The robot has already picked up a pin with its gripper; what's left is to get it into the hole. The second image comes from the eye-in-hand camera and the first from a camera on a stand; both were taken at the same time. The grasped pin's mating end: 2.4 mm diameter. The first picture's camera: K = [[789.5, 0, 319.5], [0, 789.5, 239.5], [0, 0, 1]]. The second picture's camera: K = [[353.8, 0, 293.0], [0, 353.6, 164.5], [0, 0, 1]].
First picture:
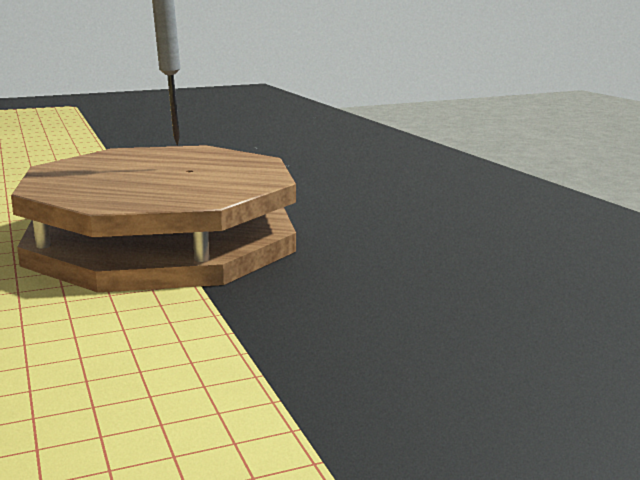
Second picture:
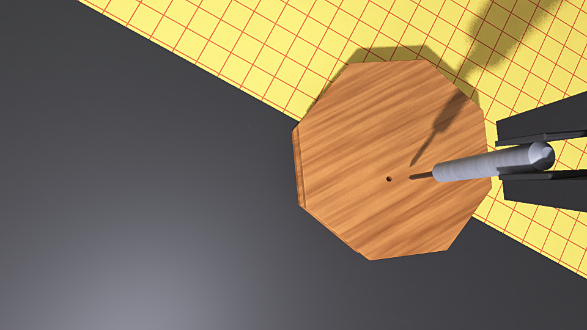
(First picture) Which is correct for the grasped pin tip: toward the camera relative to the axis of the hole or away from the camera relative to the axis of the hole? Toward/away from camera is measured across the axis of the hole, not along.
Away

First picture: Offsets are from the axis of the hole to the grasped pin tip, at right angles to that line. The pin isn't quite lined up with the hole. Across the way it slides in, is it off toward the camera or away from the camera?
away

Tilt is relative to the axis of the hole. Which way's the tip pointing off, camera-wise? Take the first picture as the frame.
Away from the camera.

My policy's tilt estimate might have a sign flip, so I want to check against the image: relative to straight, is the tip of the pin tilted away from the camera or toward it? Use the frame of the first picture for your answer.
The tip is tilted away from the camera.

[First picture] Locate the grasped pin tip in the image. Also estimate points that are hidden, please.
(177, 145)

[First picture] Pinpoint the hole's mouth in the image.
(189, 171)

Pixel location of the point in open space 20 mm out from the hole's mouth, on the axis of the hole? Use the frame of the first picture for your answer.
(187, 118)

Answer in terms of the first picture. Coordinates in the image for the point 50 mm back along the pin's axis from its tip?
(163, 8)

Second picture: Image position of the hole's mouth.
(389, 178)

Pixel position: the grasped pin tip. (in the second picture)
(408, 177)

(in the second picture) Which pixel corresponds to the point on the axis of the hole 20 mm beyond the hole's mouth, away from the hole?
(407, 178)

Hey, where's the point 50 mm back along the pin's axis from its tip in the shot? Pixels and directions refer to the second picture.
(475, 166)

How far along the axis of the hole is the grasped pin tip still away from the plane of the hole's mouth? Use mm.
9.1 mm

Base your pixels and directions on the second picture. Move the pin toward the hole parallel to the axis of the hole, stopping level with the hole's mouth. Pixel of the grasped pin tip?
(400, 178)

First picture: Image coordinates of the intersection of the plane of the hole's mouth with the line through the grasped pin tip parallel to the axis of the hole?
(178, 169)
